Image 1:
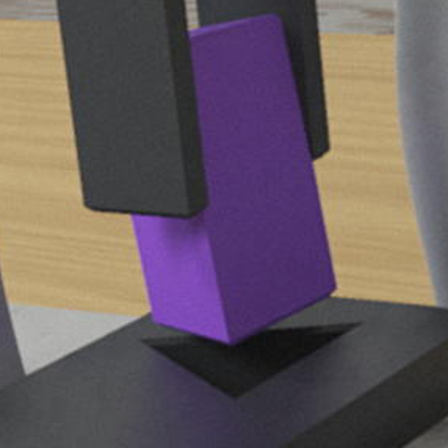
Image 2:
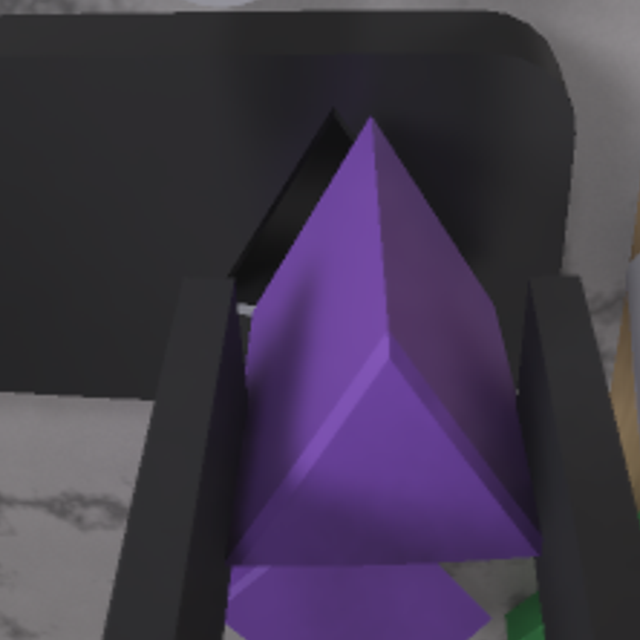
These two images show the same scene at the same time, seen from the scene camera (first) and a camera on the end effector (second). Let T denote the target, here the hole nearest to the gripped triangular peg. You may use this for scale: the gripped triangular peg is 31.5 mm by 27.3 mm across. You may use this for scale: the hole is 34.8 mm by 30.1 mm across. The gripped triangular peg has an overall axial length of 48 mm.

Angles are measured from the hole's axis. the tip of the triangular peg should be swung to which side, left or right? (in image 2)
right
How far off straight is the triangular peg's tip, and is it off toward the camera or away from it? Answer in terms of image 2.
8°, away from the camera
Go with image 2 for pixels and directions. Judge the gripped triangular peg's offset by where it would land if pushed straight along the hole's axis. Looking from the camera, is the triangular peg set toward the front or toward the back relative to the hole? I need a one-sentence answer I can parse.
It is set toward the front.
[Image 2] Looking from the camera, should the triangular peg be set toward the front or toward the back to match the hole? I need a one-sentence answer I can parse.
It should be set toward the back.
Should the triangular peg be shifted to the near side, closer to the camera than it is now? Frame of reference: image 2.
No
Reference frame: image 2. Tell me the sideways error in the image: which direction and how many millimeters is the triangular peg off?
Right, 4.3 mm
